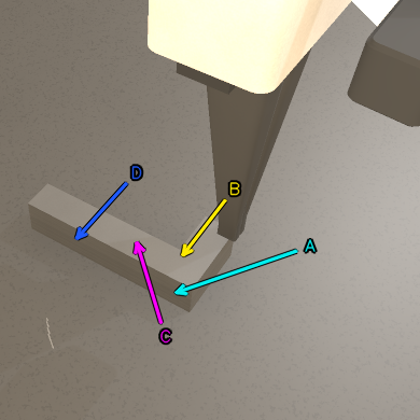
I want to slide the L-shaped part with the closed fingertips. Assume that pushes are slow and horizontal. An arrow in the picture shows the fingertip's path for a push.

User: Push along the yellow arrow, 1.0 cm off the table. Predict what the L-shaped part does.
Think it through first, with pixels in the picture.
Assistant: The push goes from (225, 200) to (183, 254).
In the picture, it goes mostly down.
The center of mass is at (134, 247).
The push's line passes right of the center of mass.
Pushing down, right of the center of mass, turns it clockwise.
Answer: It slides, and turns clockwise by about 20° (seen from above).
